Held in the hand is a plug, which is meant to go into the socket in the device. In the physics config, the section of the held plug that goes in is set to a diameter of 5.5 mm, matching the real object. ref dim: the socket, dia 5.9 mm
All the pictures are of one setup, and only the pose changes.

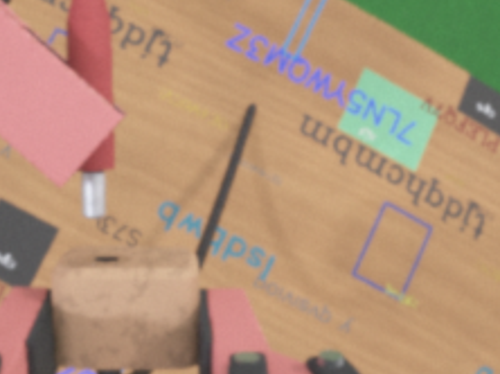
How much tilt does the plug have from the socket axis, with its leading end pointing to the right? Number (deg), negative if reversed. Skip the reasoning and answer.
1.2

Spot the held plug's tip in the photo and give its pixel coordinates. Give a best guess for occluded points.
(94, 217)

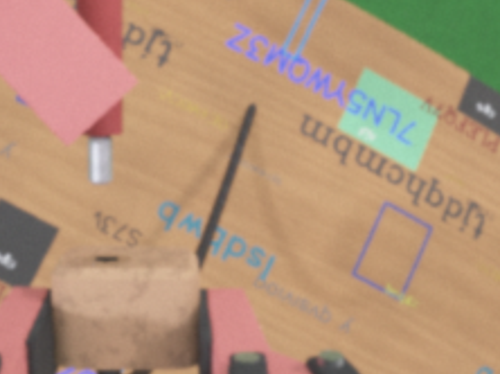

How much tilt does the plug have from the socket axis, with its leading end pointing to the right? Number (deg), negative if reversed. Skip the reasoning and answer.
0.1

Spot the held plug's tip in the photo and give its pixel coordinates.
(100, 183)

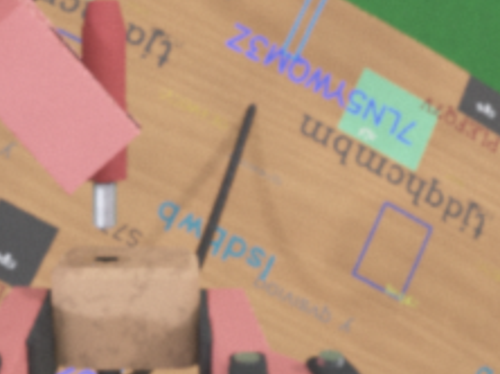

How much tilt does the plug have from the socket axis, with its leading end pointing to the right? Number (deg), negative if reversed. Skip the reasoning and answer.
0.0

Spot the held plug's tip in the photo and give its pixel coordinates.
(105, 227)

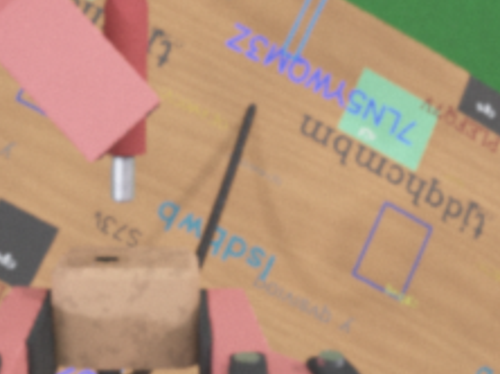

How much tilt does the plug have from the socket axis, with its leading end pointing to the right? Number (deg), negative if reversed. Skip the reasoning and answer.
-1.3

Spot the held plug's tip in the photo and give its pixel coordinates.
(122, 201)

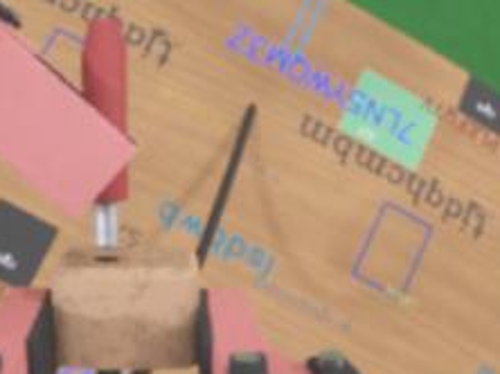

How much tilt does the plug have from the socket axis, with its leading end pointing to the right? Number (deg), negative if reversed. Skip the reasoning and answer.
0.0

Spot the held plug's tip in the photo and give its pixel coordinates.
(106, 247)

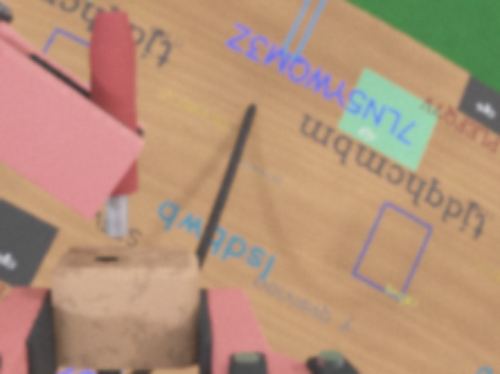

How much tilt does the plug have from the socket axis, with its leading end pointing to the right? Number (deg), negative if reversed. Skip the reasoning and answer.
1.1

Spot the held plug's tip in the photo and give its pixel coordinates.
(117, 235)

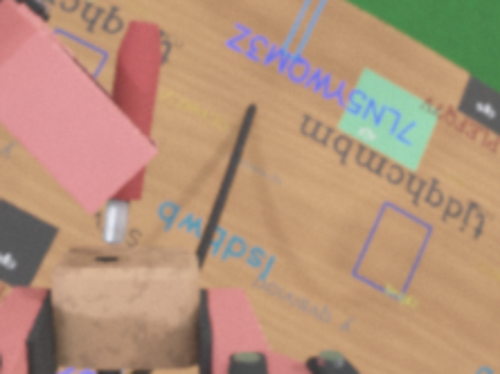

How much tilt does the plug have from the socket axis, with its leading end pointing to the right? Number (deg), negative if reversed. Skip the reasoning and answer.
-8.4

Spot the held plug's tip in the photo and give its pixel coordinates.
(112, 242)

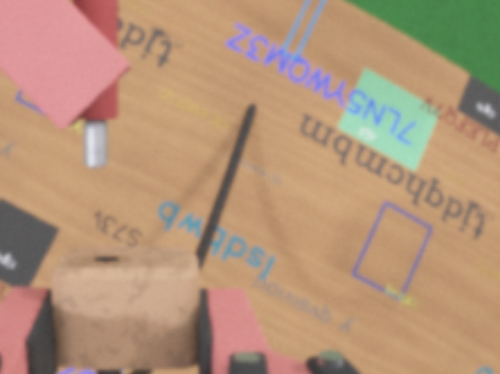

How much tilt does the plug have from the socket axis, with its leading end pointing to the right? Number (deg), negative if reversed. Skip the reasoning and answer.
0.1

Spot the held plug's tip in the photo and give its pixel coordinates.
(95, 167)
